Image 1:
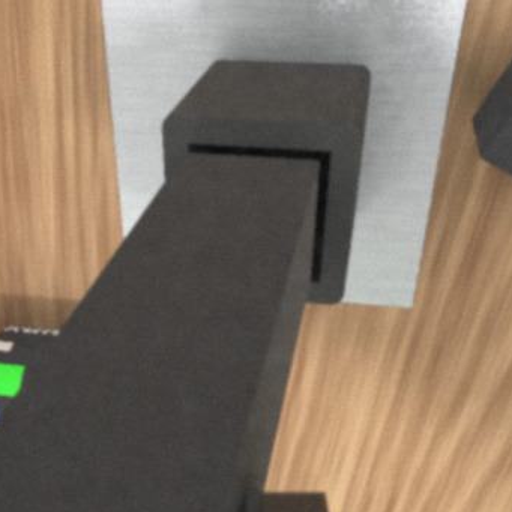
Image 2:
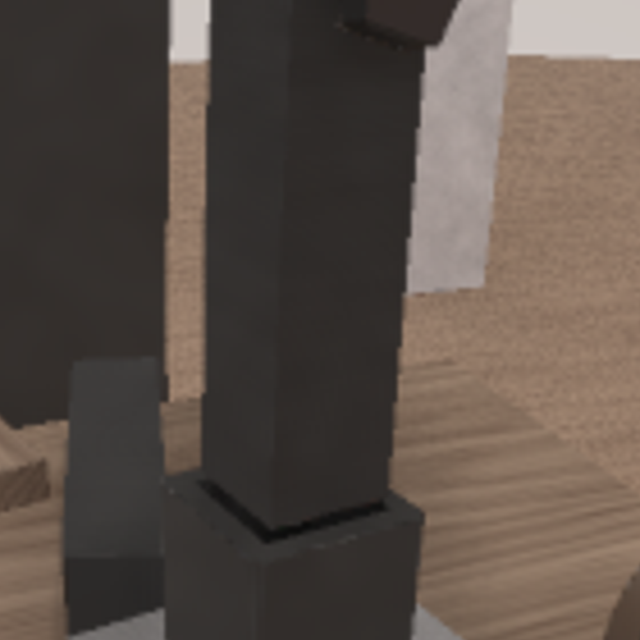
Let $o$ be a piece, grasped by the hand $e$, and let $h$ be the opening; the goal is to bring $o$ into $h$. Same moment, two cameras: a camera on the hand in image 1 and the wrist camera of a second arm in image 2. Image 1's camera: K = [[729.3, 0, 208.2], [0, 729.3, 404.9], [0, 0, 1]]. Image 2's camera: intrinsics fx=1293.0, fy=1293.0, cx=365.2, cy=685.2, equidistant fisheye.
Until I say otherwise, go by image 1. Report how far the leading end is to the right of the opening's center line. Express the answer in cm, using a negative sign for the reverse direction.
-0.09
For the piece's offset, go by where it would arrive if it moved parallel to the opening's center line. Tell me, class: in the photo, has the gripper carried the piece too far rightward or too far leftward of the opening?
It has carried it too far leftward.
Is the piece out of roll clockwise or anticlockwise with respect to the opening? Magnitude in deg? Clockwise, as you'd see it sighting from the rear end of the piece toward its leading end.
0.0°
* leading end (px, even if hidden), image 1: (250, 218)
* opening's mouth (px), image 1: (256, 215)
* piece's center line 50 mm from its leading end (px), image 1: (195, 352)
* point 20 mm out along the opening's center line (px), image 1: (239, 259)
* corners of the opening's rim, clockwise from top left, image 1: (187, 143), (331, 151), (320, 283), (192, 271)
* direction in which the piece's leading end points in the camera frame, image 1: [0.21, -0.60, 0.77]
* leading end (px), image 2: (293, 489)
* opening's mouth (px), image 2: (291, 495)
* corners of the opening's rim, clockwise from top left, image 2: (193, 481), (313, 451), (392, 509), (266, 544)
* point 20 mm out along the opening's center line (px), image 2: (295, 401)
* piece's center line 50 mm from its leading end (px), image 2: (305, 241)
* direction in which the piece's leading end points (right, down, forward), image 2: [-0.06, 0.80, 0.59]
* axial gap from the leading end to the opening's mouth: 0.18 cm
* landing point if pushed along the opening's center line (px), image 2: (293, 497)
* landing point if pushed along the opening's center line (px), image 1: (252, 215)
